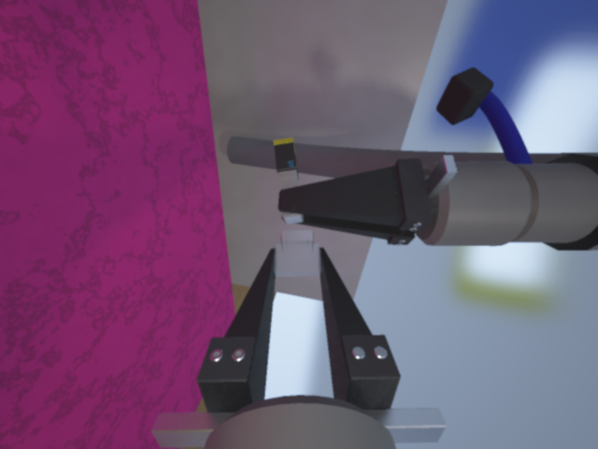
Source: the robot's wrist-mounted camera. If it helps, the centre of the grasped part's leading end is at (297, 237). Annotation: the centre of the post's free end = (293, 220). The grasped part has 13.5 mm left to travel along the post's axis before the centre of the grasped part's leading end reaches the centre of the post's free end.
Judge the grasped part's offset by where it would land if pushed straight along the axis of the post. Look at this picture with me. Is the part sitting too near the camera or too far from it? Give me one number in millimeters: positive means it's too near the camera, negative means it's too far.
-4 mm

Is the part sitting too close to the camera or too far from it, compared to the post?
Too far

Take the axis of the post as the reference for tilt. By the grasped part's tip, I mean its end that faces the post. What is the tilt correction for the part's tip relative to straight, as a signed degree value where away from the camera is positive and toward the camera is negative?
-6°

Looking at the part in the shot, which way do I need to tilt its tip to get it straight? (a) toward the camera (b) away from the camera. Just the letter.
a

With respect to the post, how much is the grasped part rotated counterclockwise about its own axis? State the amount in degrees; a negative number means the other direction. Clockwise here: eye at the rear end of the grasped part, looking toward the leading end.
-6

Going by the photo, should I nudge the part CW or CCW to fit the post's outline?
Nudge it 6° CCW.

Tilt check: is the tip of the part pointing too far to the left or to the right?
right

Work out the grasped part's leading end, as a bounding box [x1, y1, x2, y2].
[280, 229, 313, 243]

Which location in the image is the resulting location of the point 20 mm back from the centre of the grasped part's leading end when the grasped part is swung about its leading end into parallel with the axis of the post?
(300, 261)

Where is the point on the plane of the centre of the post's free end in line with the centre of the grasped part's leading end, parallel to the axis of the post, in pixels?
(295, 222)

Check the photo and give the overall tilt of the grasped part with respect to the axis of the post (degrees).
8
